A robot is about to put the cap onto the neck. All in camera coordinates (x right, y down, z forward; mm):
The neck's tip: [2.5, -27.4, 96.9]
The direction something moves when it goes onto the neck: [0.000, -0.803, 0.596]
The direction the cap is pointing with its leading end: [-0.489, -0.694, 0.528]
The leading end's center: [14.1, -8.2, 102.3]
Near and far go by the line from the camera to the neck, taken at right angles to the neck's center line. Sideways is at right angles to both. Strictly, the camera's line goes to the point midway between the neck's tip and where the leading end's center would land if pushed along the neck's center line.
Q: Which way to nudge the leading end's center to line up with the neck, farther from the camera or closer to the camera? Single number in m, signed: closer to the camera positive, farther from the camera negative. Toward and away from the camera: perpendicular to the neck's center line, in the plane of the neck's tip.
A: 0.0171

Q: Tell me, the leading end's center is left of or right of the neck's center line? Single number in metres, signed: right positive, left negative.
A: 0.0096

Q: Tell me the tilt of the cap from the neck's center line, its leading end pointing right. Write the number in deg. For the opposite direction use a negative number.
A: -29
